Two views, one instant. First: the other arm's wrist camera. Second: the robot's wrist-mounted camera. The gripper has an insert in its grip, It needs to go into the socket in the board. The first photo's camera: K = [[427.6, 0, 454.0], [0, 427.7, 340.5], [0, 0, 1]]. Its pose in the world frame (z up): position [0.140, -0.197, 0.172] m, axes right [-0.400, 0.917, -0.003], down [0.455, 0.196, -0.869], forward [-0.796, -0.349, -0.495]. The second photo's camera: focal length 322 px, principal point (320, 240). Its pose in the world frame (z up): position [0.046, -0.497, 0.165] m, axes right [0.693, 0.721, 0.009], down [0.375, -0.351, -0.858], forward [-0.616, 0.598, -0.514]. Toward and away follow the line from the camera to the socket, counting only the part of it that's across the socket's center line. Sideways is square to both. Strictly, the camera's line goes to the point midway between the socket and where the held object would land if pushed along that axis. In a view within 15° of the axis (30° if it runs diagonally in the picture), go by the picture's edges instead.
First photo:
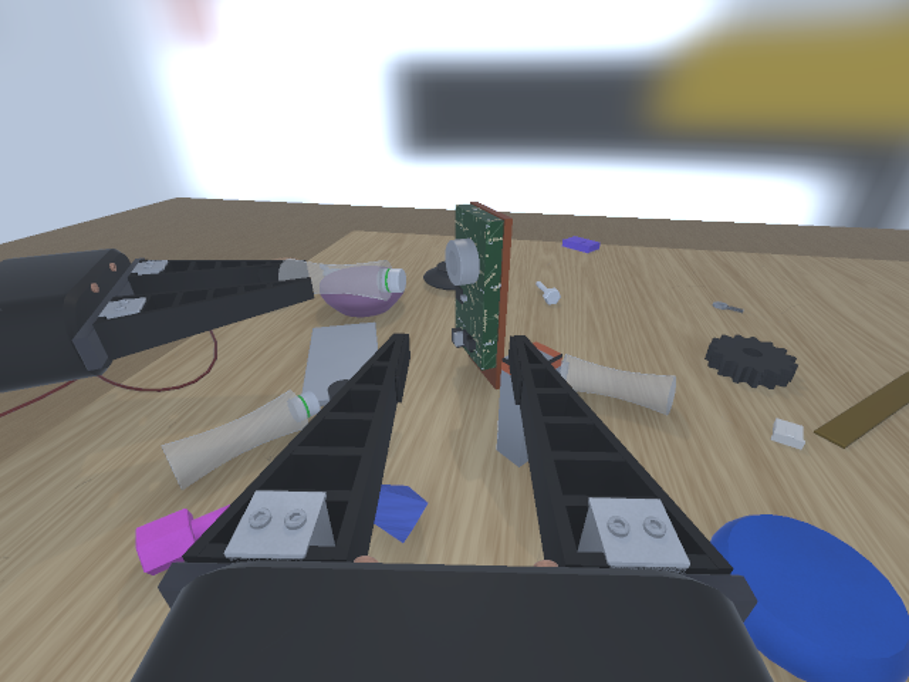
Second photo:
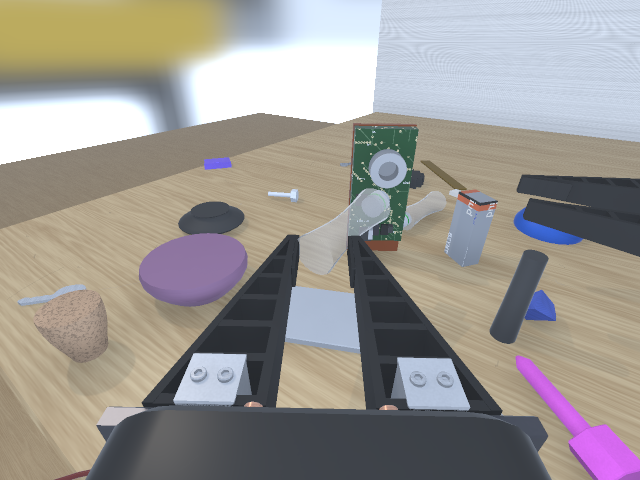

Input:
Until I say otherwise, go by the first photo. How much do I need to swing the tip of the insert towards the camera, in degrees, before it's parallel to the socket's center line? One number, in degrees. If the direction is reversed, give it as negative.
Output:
-33.7
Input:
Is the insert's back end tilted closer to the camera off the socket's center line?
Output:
no
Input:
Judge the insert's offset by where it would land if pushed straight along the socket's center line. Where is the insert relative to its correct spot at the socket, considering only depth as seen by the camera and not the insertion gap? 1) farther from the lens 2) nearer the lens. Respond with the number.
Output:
1
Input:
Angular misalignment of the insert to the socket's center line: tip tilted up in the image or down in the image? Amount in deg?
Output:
down, 8.7°
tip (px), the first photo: (402, 280)
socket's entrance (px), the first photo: (452, 263)
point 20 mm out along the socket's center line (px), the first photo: (421, 267)
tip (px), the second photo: (380, 199)
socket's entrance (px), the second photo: (388, 171)
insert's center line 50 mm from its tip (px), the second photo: (341, 232)
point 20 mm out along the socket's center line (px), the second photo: (393, 180)
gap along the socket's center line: 29.5 mm
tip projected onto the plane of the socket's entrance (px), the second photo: (374, 184)
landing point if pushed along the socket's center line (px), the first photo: (447, 274)
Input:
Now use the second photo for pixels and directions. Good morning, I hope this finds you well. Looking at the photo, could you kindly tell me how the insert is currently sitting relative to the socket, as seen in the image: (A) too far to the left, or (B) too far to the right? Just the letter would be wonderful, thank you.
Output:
A
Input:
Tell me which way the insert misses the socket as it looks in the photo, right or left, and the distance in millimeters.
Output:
Left, 12.9 millimeters
